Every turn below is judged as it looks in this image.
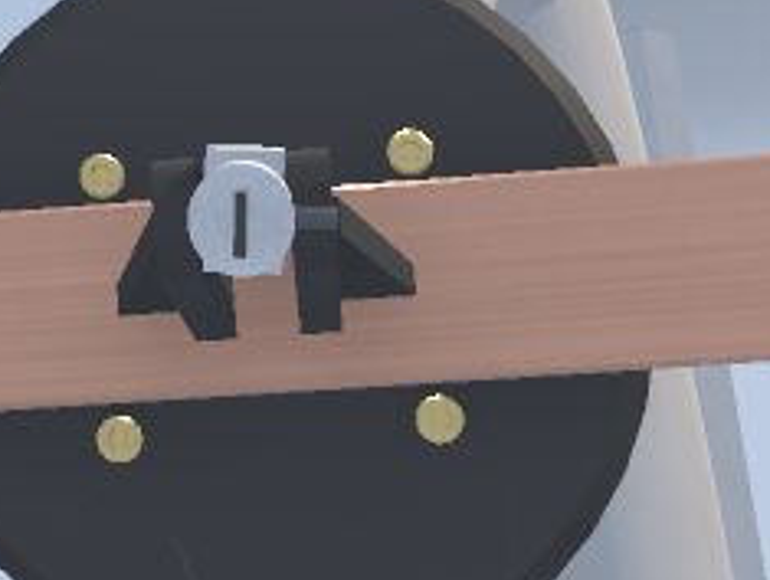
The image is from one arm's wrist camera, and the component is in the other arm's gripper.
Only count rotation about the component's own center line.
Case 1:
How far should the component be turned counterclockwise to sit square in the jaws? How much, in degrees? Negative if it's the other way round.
6
